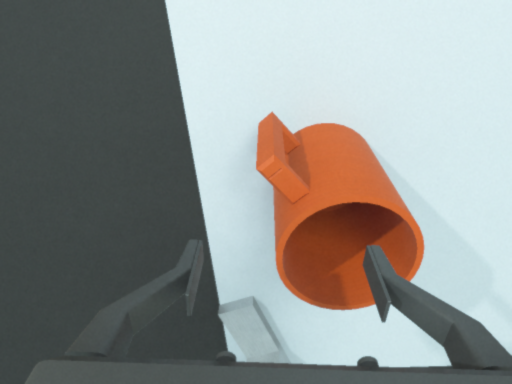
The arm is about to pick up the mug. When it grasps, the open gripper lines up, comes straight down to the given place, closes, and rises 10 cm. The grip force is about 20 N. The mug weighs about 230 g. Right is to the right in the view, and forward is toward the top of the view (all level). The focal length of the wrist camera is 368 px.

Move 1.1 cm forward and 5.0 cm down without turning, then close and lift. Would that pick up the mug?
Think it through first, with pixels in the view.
Open fingertips: (216, 168) and (345, 172)
Their height above the table: 8.6 cm
Way in: a finger hits the mug at (350, 196).
Answer: No.

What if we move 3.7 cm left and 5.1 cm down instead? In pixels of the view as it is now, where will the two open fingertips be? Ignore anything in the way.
(147, 186) and (270, 190)

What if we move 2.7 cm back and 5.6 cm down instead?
(221, 225) and (334, 228)

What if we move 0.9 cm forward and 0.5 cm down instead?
(203, 223) and (364, 228)

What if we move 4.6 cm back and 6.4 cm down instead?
(224, 242) and (328, 245)

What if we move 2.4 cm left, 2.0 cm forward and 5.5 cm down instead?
(168, 147) and (296, 151)

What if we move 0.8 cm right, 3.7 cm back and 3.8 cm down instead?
(234, 260) and (353, 264)

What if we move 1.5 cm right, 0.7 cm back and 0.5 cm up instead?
(240, 272) and (403, 278)

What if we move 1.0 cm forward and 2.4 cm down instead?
(209, 197) and (354, 202)
